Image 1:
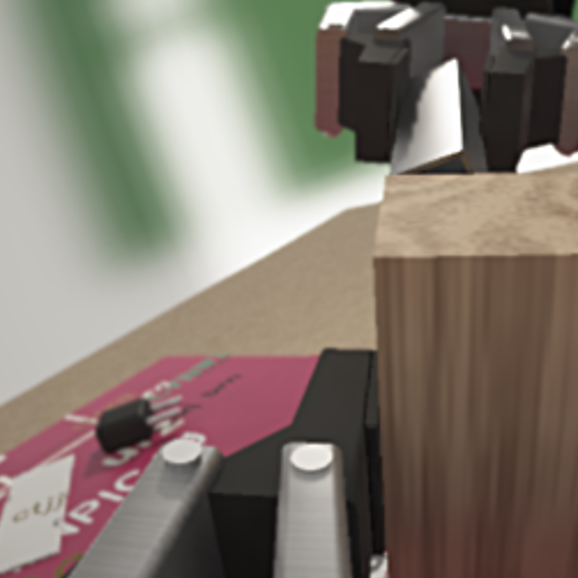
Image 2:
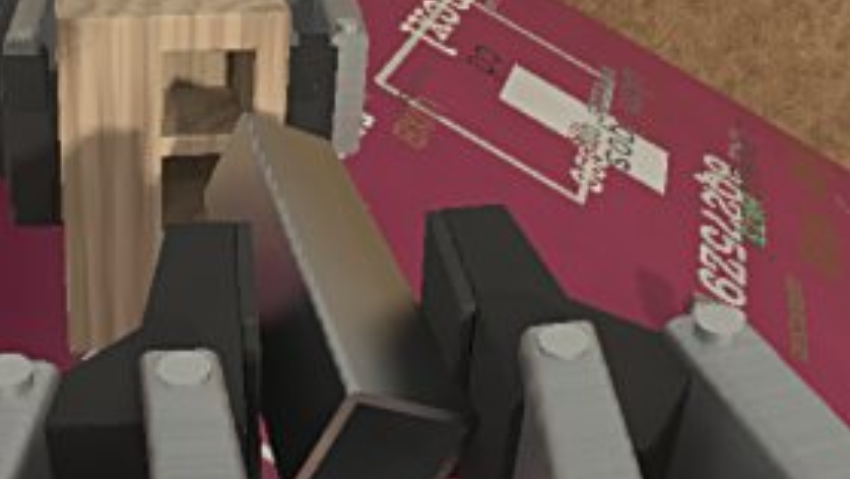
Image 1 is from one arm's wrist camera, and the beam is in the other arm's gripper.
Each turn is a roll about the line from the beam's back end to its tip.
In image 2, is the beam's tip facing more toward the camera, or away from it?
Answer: away
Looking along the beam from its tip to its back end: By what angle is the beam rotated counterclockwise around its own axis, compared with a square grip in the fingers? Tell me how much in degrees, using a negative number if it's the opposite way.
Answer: 26
